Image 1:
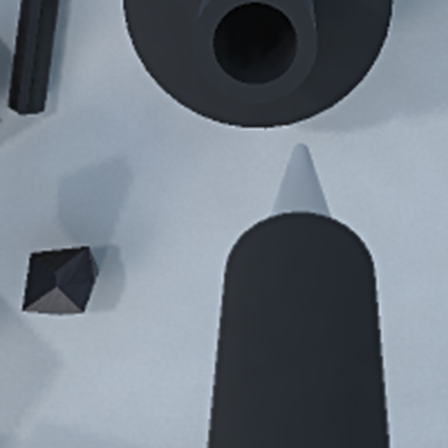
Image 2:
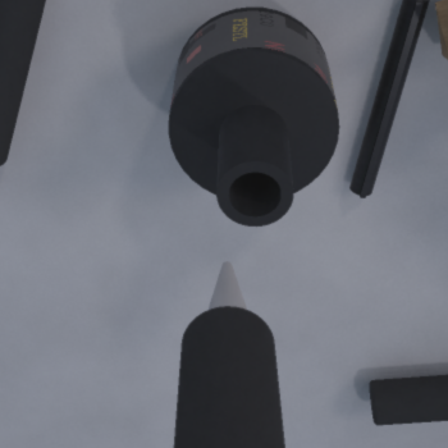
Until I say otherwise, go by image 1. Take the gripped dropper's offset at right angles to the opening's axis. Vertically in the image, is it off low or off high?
Low
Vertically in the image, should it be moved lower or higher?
Higher
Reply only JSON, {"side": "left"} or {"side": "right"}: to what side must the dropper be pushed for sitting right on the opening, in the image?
{"side": "left"}
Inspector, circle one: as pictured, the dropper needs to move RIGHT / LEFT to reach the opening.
Left
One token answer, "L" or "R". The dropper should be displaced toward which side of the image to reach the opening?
L
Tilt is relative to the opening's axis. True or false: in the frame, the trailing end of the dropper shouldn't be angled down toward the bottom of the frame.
True
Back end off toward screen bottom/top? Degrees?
Toward screen bottom, 9°
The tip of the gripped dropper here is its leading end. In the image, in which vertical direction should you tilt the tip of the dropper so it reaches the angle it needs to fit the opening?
Down
